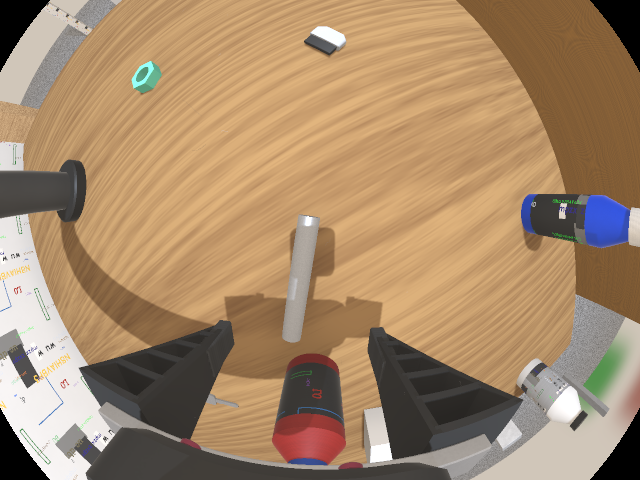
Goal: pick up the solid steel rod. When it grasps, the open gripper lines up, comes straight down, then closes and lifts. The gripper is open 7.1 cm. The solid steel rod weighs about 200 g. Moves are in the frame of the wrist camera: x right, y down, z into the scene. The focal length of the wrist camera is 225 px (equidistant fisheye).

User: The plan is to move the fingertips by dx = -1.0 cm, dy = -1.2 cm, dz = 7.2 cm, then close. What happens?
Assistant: It slips out of the fingers as they lift.

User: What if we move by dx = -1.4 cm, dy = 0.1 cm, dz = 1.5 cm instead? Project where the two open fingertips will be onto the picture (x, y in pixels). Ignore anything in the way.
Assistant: (220, 323) and (338, 331)

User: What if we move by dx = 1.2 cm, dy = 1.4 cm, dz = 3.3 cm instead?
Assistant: (269, 334) and (374, 336)
